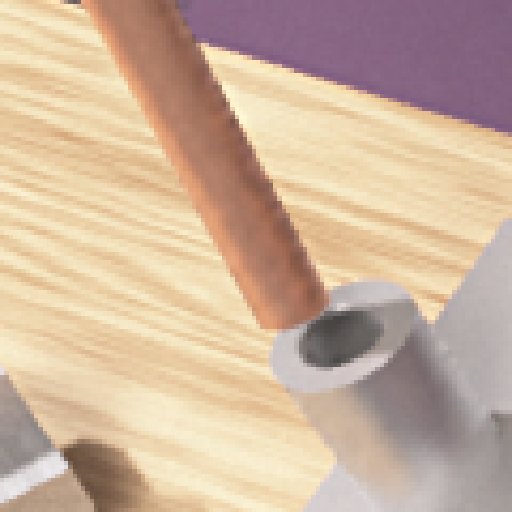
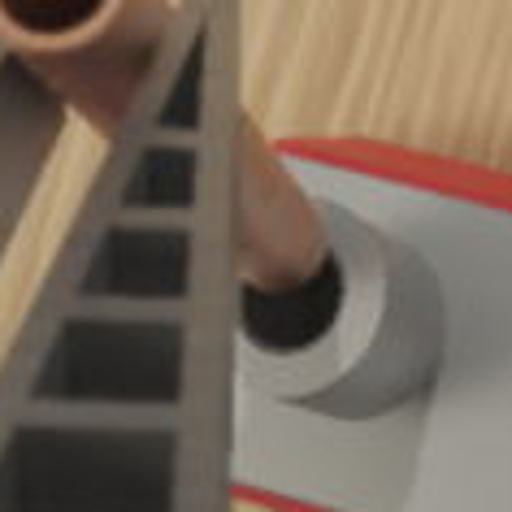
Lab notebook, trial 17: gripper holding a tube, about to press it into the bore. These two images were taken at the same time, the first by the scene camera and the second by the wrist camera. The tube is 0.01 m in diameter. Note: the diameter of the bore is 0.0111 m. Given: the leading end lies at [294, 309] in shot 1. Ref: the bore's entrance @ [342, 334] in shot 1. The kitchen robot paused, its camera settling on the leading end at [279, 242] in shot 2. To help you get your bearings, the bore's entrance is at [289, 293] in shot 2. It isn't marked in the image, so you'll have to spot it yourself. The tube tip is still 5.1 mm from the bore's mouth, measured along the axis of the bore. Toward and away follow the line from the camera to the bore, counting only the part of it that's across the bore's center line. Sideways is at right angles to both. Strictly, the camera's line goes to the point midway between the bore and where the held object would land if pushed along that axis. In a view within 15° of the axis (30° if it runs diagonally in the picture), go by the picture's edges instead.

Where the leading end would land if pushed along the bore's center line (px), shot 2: [294, 250]
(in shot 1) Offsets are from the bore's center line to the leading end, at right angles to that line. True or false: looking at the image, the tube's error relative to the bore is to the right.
False
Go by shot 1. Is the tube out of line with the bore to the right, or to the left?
left
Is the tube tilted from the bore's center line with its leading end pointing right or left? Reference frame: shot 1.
Left
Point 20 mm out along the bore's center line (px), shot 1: [265, 225]
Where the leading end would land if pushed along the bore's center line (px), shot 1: [313, 336]
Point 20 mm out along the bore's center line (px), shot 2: [226, 265]
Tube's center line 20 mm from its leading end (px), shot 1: [225, 181]
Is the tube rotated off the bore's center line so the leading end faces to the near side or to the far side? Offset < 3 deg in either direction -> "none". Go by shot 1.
Near side
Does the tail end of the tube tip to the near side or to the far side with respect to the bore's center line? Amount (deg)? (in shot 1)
8 deg to the far side
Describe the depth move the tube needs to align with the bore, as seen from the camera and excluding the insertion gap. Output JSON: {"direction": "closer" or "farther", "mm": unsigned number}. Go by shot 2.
{"direction": "closer", "mm": 1.6}
